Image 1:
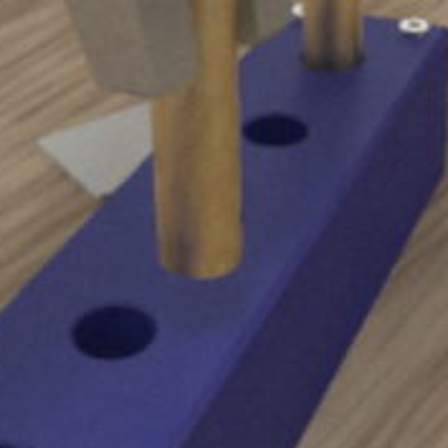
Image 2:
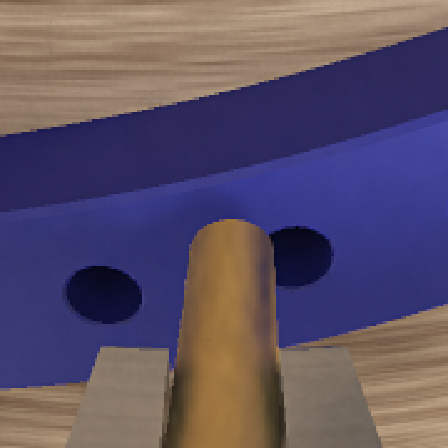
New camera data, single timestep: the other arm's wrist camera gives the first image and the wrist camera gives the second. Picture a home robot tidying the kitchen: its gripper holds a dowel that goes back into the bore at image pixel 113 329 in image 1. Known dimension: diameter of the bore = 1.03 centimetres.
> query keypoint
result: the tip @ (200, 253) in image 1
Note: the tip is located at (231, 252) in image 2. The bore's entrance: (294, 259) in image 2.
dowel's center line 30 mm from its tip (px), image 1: (191, 24)
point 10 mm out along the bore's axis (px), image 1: (106, 263)
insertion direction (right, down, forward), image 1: [0.08, 0.90, 0.43]
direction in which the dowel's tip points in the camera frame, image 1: [0.07, 0.91, 0.42]
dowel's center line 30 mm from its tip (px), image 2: (225, 404)
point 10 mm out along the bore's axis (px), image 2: (300, 298)
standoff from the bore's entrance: 10.1 mm
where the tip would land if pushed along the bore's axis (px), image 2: (231, 214)
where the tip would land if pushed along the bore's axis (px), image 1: (204, 320)

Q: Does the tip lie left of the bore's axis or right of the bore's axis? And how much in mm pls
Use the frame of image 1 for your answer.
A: right, 11.2 mm

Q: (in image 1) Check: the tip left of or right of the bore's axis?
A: right

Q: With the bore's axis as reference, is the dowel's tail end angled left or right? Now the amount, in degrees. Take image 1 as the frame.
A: right, 1.1°

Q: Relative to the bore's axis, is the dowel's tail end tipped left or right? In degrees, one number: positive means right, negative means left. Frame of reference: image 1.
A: 1.1

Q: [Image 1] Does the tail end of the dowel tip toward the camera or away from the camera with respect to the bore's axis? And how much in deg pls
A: away, 1.0°
